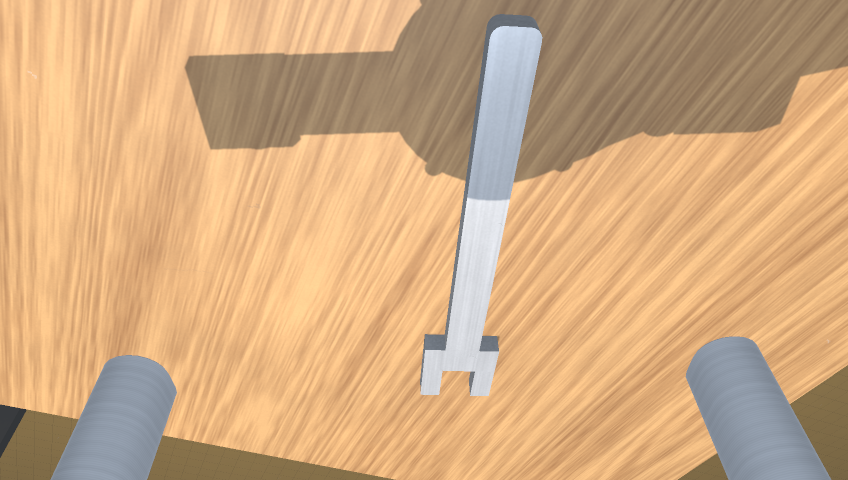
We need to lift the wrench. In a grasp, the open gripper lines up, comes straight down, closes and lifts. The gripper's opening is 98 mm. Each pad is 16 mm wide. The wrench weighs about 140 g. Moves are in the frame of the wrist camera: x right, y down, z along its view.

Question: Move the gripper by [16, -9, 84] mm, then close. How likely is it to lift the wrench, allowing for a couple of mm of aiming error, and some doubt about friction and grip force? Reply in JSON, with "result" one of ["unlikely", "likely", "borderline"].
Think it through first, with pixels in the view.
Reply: Open fingertips: [328, 290] and [624, 281]
Their height above the table: 13 mm
Way in: clear.
Between the pads: nothing. They close 5 mm short of it.
Answer: {"result": "unlikely"}

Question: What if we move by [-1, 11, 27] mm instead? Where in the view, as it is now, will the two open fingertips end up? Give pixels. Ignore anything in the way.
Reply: [218, 398] and [635, 385]

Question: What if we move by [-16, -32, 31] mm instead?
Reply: [158, 214] and [563, 201]
